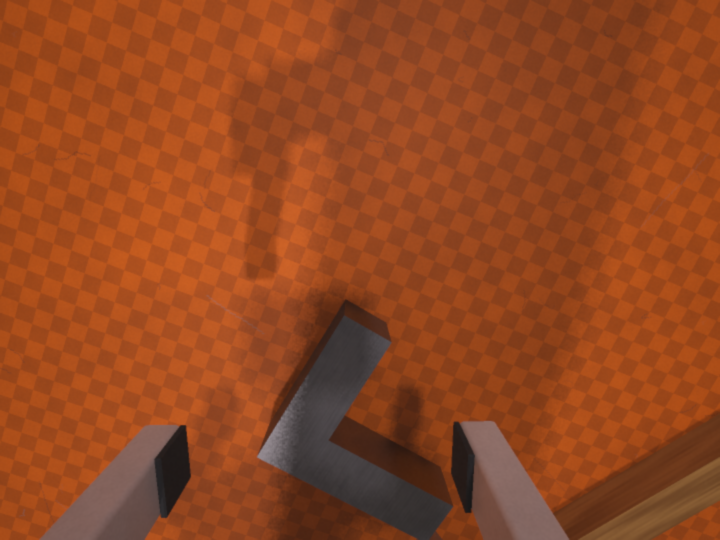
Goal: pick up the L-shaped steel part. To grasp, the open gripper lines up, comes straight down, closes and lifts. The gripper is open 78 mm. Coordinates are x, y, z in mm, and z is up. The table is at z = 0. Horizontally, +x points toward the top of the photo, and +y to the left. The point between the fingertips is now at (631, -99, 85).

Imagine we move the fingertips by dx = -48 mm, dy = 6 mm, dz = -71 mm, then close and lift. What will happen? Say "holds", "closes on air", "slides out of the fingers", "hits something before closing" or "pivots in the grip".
holds

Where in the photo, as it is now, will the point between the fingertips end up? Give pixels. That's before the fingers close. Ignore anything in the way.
(323, 442)
